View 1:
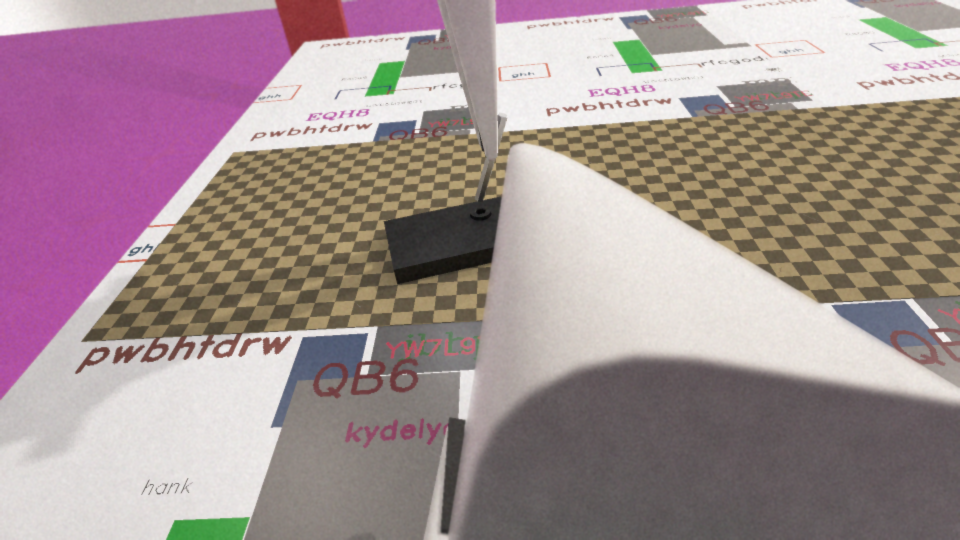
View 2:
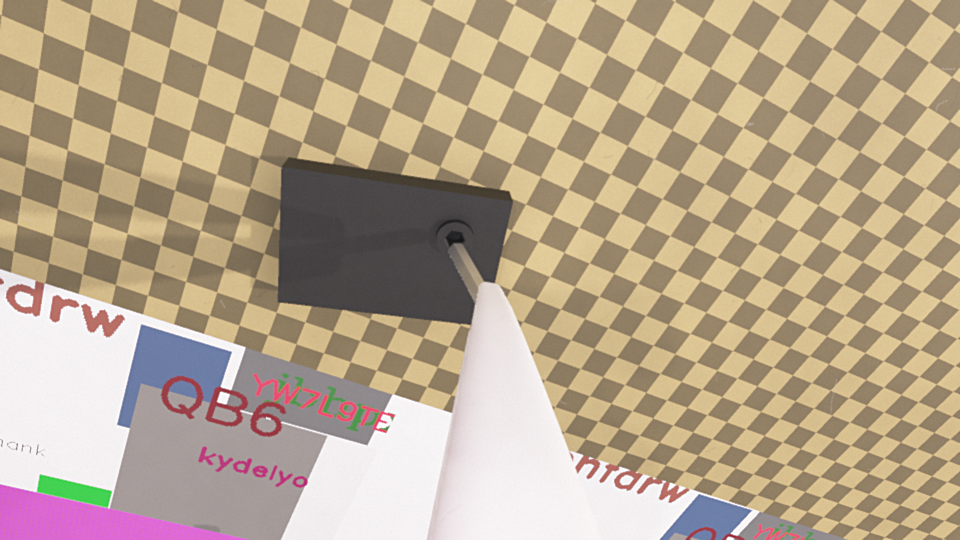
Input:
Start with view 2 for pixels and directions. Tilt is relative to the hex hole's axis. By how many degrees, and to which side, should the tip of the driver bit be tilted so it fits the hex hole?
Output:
15.3° to the right
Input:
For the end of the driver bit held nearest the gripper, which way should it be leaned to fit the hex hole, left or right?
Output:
left
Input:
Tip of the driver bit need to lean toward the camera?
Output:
No
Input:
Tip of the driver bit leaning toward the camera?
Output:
Yes
